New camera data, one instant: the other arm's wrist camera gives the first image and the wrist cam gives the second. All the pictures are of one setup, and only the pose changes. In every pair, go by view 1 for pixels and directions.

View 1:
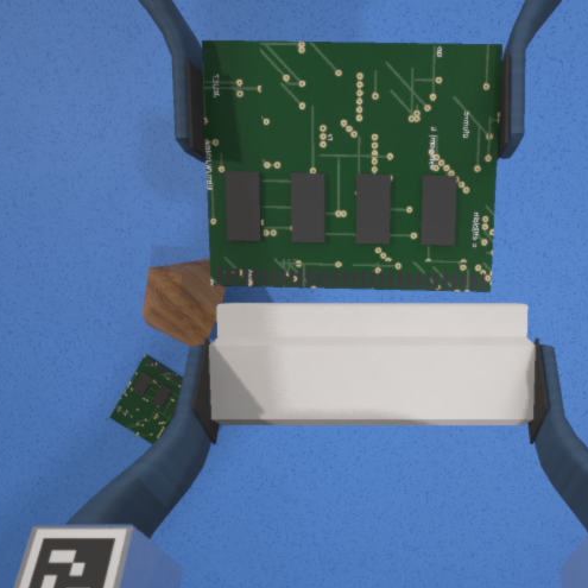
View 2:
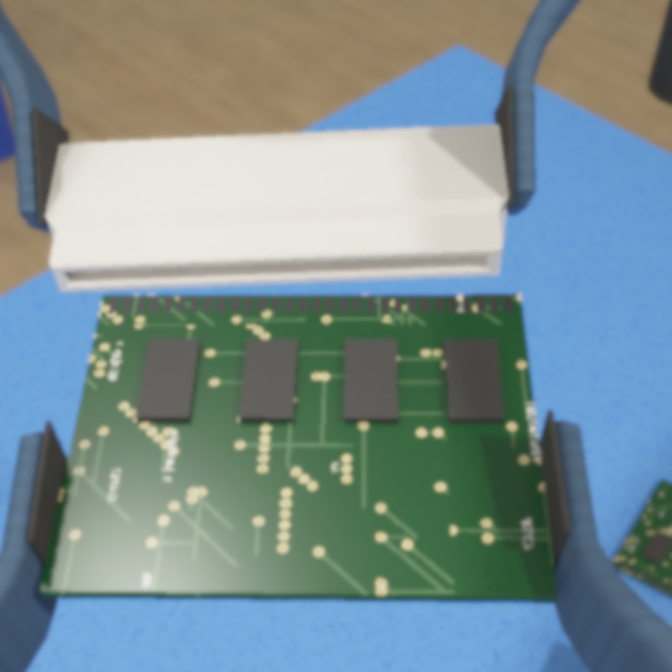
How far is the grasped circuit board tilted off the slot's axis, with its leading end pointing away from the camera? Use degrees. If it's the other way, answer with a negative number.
4
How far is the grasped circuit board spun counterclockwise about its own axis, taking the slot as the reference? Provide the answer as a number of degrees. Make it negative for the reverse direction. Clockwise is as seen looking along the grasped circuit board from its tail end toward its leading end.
-2
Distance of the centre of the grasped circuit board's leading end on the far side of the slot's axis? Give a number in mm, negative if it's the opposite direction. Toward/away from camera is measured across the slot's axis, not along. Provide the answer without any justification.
3
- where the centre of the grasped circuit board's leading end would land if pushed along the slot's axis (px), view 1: (350, 303)

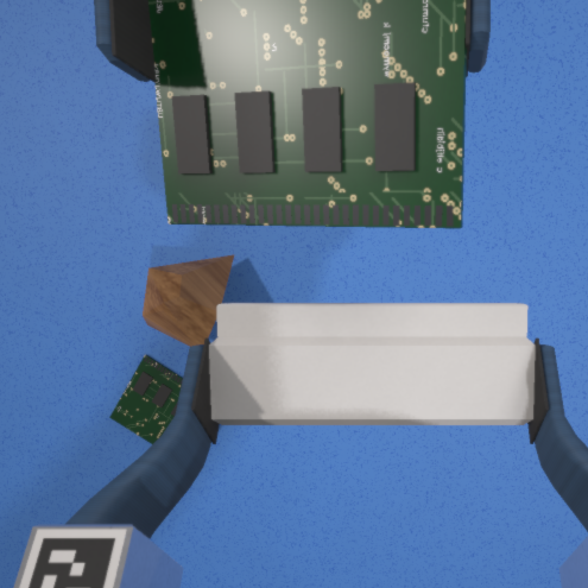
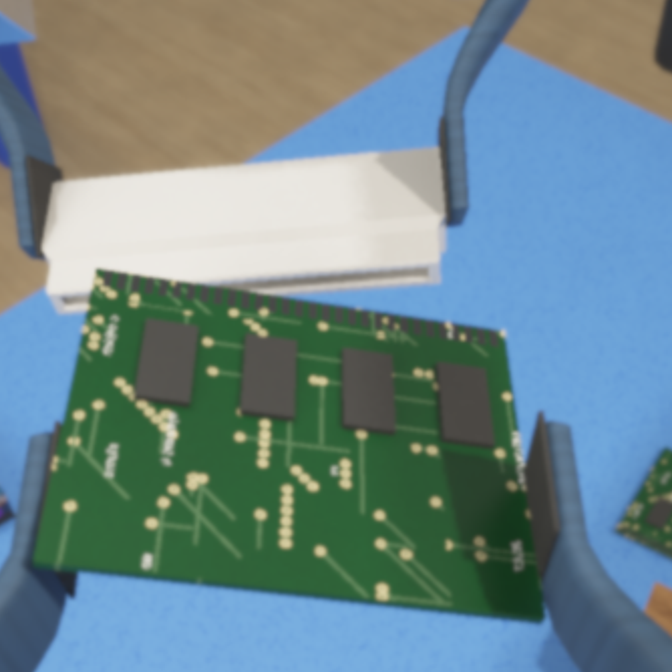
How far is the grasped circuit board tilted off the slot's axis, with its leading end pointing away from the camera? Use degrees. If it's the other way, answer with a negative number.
7
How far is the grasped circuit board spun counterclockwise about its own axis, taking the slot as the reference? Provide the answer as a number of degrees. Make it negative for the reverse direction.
-18
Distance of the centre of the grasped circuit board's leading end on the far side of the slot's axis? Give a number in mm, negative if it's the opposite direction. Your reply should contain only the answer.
-12
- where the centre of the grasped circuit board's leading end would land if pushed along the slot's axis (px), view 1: (306, 306)
